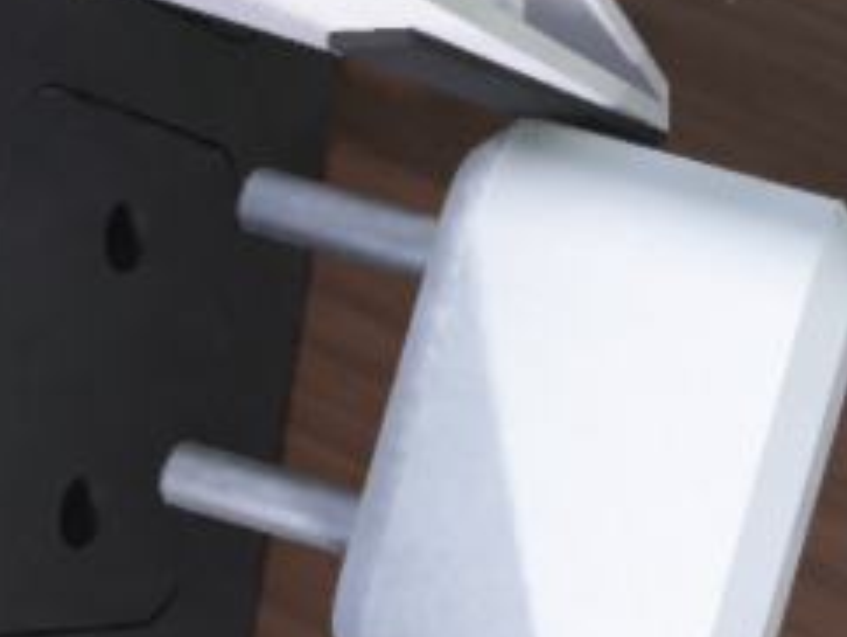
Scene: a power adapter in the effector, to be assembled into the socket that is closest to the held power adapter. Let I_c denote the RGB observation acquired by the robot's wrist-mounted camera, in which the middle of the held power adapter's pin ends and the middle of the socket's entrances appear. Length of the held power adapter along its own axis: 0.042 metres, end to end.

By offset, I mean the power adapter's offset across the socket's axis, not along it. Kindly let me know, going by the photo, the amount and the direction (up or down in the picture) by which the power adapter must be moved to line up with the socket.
Down, 3.6 mm

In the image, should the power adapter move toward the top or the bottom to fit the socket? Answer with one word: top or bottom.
bottom

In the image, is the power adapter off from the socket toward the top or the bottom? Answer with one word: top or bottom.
top

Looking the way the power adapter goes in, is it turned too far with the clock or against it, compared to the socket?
Against it

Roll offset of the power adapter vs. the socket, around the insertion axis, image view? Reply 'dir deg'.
ccw 2

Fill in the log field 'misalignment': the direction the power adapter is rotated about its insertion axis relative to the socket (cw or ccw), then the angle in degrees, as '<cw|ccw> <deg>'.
ccw 2

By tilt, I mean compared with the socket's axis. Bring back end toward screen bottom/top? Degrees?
Toward screen top, 8°

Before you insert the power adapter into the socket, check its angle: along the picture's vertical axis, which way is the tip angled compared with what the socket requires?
Up

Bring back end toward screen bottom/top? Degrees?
Toward screen top, 8°

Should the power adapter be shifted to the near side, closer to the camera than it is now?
No

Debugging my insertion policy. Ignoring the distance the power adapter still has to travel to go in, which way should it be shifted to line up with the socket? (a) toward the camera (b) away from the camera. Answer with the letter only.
b

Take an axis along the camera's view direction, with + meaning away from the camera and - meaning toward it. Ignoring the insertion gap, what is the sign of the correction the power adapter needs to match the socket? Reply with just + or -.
+

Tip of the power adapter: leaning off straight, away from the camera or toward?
Toward
